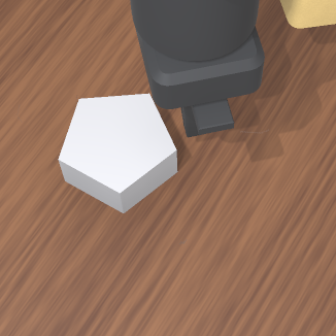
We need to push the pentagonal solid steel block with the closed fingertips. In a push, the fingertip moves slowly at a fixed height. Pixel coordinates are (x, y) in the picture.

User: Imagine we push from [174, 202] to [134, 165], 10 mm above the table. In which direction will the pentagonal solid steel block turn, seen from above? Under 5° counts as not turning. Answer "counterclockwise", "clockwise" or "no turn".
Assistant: no turn
